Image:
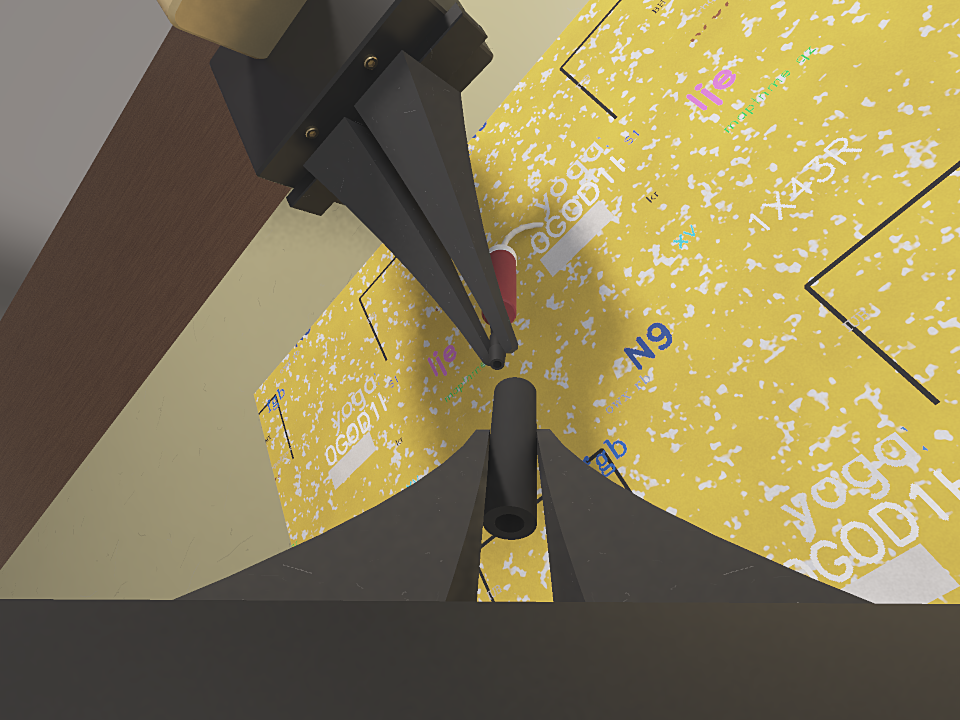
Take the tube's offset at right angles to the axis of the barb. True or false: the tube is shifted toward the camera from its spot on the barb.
True
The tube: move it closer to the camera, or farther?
Farther
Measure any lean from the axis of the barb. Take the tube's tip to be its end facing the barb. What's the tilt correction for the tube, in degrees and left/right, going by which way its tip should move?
2° left
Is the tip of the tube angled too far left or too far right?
Too far right
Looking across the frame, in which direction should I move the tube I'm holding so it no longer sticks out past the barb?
To the left.
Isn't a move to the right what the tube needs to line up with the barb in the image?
No
